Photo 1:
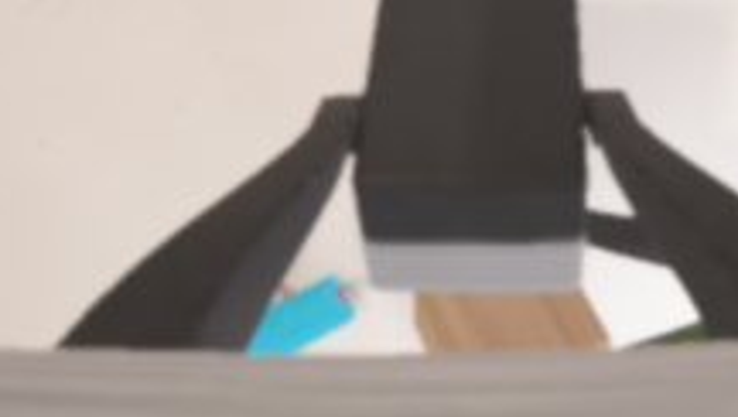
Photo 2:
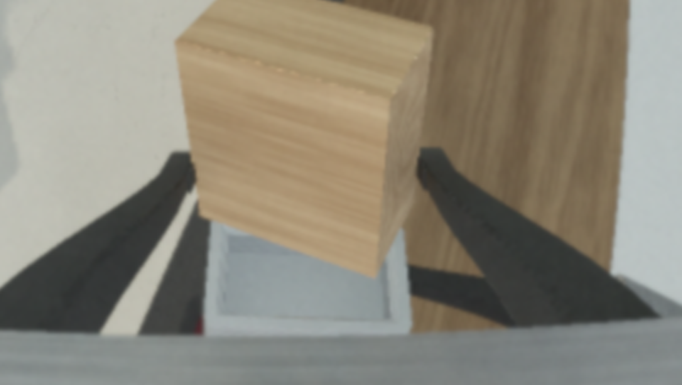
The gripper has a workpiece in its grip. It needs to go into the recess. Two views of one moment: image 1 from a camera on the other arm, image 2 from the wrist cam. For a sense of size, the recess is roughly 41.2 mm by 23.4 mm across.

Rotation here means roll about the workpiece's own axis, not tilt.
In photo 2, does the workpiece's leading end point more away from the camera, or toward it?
away

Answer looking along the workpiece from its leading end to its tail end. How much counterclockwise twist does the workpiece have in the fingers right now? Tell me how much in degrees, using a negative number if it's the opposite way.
25.6

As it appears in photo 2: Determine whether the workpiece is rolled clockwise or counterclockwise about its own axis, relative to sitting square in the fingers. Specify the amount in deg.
clockwise, 25.6 degrees
